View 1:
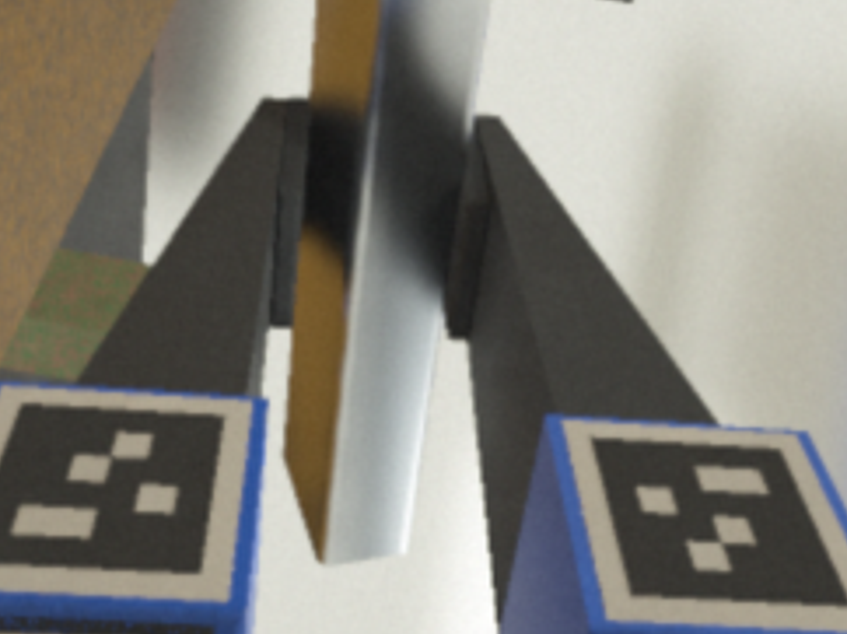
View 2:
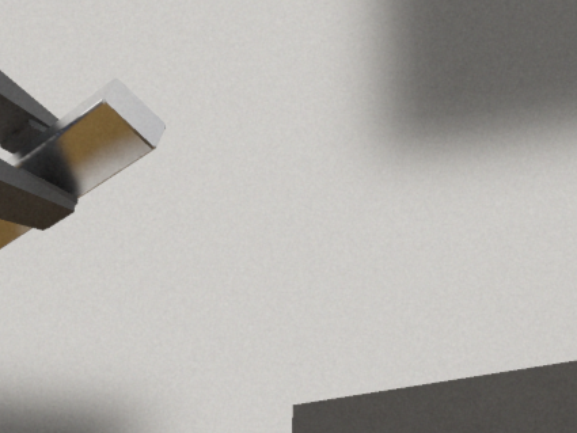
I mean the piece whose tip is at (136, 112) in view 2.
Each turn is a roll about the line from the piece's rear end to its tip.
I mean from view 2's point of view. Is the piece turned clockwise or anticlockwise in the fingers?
Clockwise
